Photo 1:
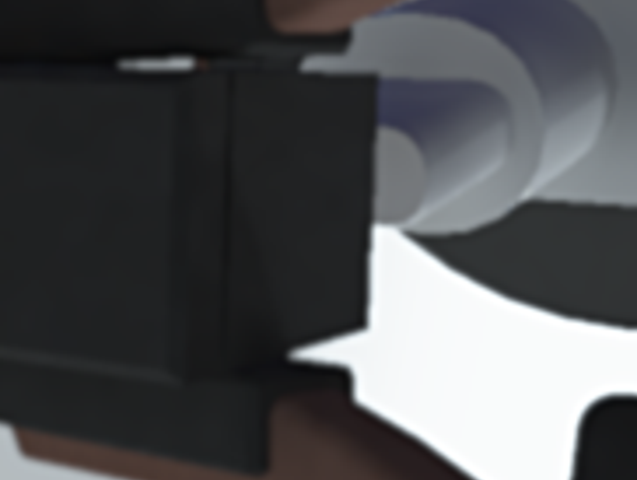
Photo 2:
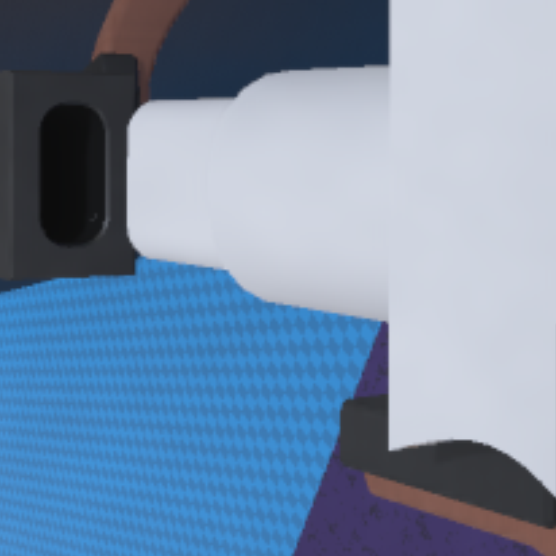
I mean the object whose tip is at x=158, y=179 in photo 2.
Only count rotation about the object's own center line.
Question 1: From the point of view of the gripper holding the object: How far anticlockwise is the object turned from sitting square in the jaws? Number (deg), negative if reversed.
0

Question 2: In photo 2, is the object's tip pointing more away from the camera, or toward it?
Away

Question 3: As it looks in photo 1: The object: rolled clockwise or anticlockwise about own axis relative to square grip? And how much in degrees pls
0°

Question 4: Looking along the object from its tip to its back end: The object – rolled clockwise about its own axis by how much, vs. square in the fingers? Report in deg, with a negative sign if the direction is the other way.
0

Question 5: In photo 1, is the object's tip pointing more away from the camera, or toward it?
Toward
